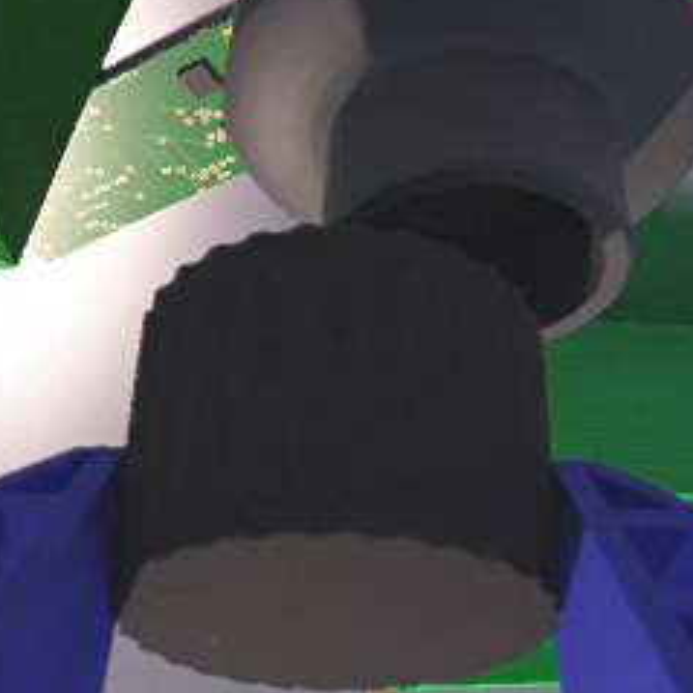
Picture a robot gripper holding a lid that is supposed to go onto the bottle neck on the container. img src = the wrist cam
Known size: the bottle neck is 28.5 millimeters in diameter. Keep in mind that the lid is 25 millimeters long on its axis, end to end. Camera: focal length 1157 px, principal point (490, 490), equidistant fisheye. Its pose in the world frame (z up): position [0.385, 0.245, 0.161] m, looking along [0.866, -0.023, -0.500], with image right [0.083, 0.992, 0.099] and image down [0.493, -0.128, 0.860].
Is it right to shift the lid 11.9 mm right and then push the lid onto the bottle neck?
Yes. It's already straight, so go ahead.
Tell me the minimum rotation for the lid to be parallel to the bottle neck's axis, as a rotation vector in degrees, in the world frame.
[0, 0, 0]
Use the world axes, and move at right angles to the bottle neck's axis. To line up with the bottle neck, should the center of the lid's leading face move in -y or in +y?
+y
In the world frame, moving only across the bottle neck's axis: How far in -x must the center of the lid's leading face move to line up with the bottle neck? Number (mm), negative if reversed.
-1.5
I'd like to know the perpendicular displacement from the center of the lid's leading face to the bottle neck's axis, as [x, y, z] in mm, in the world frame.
[1.5, 11.8, 0.7]
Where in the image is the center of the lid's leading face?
(341, 351)
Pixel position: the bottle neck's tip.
(477, 269)
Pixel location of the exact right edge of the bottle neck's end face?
(626, 272)
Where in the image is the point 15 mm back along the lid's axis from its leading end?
(336, 508)
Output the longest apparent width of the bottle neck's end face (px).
303 px
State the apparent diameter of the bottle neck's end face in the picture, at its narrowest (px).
184 px
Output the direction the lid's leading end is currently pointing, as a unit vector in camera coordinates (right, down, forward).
[-0.03, -0.89, 0.45]
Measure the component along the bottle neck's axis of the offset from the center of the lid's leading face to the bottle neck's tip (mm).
8.7 mm
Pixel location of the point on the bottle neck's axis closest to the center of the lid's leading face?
(480, 350)
